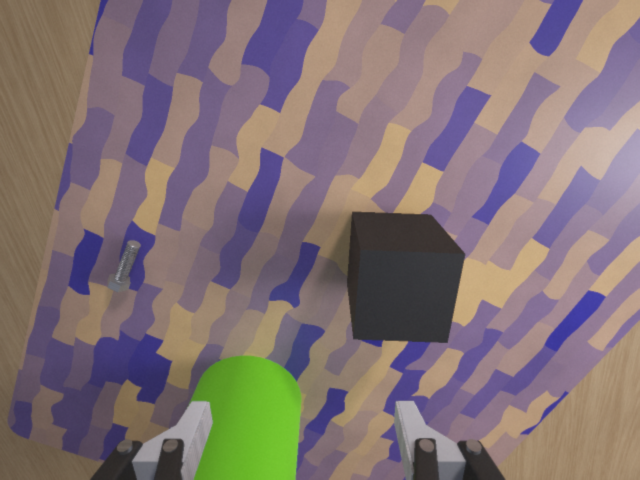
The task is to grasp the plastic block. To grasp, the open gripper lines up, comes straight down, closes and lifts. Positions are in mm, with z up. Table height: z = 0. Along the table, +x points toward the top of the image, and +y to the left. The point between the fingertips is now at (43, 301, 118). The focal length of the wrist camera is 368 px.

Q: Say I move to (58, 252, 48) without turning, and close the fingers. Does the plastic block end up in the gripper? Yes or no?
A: Yes

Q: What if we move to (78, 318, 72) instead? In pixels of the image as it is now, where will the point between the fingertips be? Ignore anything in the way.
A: (271, 277)

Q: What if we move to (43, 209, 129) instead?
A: (561, 439)

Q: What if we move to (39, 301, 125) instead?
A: (301, 435)

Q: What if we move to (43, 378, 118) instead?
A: (105, 409)
